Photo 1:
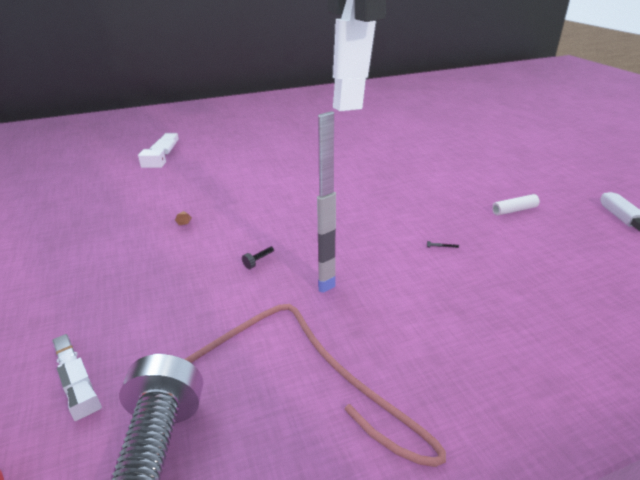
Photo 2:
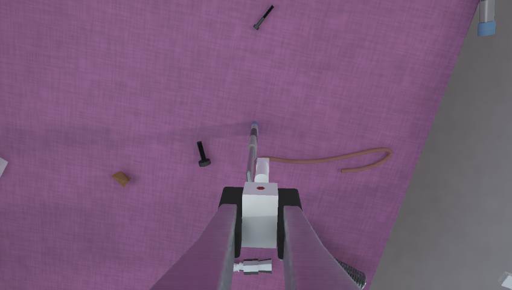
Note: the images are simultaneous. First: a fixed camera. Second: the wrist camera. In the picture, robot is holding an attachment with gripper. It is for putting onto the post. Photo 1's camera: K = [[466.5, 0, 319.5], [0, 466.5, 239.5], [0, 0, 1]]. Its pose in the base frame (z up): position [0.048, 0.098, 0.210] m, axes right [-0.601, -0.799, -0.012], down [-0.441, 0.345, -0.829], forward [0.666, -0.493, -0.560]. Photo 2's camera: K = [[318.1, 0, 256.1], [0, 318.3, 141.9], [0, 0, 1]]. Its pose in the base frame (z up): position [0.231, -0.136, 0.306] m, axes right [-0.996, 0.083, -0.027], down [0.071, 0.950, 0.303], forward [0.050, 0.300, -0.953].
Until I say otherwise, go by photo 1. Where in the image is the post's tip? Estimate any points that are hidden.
(326, 113)

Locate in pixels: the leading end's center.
(347, 108)

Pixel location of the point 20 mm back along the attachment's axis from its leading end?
(351, 69)

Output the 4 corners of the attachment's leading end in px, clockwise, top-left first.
(332, 107), (355, 105), (362, 109), (339, 111)

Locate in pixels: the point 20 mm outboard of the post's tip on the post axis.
(326, 75)

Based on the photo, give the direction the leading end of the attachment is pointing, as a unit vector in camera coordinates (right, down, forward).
[-0.07, 0.86, 0.51]

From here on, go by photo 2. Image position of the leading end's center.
(262, 169)

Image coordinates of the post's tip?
(248, 179)

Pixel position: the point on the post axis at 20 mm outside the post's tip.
(247, 194)

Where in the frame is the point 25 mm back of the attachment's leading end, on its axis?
(261, 183)

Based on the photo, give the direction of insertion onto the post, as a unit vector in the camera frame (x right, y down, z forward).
[0.03, -0.30, 0.95]

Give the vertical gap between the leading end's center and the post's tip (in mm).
3.4

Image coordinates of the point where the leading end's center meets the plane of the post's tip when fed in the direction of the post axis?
(262, 167)

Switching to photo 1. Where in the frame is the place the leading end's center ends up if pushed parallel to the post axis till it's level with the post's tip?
(347, 114)

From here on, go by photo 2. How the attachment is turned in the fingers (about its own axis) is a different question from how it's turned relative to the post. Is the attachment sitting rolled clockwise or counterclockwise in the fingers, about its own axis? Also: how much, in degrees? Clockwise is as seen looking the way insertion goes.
0°

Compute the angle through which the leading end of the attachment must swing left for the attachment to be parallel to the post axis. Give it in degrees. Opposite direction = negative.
1

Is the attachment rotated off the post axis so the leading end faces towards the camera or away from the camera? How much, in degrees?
6° away

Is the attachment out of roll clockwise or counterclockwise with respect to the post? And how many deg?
6° clockwise

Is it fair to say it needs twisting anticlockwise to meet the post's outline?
Yes

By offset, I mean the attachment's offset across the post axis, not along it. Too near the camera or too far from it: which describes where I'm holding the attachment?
Too near the camera.

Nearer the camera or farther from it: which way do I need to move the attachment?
Farther from it.

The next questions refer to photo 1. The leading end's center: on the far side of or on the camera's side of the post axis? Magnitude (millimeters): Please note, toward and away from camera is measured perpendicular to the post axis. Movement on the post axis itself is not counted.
2.5 mm to the camera's side

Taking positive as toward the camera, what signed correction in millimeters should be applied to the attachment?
-2.5 mm
